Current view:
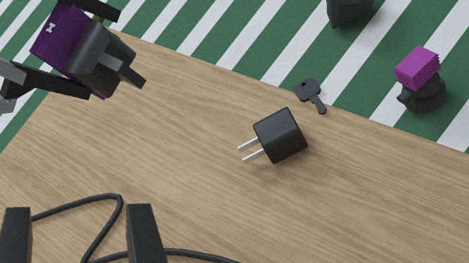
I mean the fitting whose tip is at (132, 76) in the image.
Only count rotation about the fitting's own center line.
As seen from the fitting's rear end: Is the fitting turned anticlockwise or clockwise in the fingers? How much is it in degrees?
Anticlockwise, 14°

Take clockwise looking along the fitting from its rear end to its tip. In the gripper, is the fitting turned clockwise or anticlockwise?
Anticlockwise
